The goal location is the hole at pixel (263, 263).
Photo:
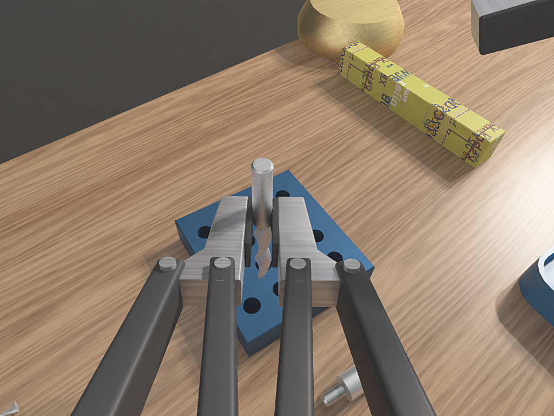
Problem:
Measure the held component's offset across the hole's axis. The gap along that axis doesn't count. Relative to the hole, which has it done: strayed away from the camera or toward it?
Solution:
toward
